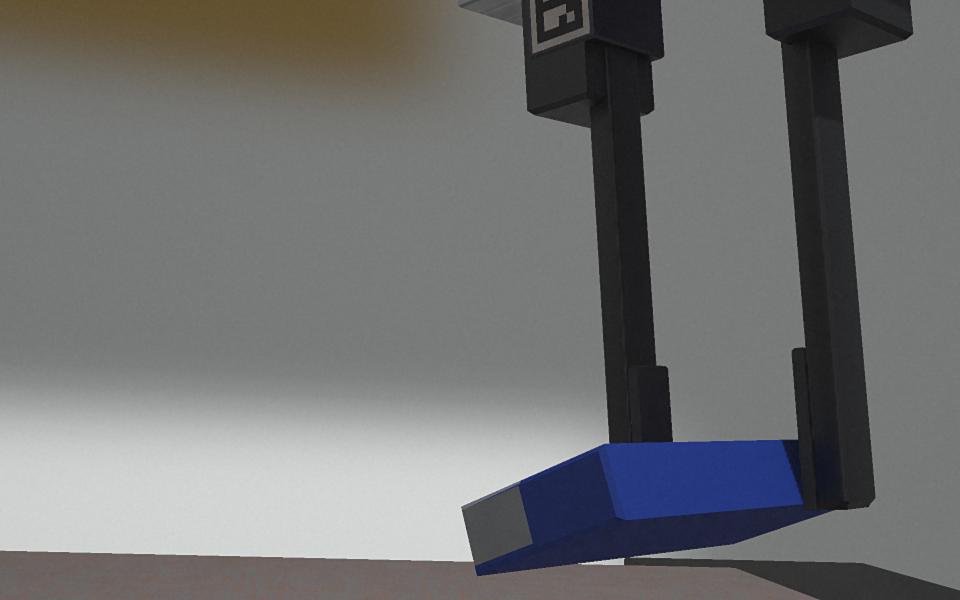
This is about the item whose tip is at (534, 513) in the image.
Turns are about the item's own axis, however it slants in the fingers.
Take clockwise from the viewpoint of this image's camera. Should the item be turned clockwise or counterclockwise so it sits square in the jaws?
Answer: Clockwise
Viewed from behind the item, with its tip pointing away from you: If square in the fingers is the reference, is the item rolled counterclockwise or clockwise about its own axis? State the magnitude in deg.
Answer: Clockwise, 16°
